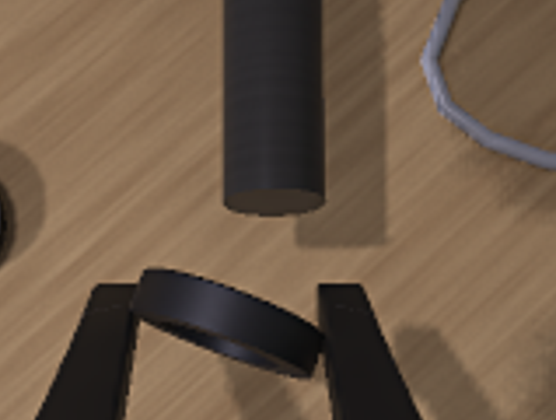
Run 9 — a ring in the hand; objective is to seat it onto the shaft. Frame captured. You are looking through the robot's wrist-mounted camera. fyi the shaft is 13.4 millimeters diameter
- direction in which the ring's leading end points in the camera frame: [0.35, -0.93, 0.12]
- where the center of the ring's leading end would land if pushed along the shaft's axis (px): [234, 168]
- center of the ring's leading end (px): [234, 304]
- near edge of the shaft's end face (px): [275, 188]
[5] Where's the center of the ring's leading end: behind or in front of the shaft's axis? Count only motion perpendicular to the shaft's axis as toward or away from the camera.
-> in front
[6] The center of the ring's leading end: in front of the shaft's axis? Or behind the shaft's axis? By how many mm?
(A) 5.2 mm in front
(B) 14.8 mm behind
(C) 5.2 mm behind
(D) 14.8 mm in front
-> D
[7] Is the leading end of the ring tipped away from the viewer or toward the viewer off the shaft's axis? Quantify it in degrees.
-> 1° toward
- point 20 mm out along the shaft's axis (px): [275, 356]
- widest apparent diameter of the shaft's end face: 103 px
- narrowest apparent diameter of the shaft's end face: 28 px
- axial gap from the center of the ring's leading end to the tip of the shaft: 15.8 mm
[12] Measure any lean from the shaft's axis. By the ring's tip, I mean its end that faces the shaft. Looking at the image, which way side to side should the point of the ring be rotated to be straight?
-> Left
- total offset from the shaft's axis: 15.6 mm
